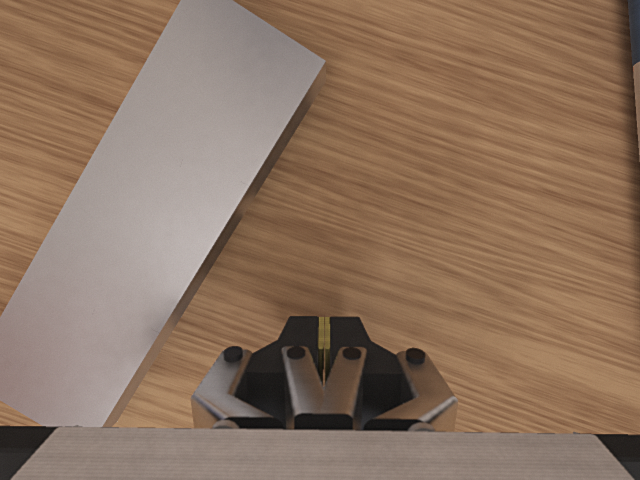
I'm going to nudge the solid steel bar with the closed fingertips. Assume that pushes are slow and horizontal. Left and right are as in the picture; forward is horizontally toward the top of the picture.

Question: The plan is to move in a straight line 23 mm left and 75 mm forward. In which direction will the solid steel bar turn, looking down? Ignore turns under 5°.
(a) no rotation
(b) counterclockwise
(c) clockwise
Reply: b
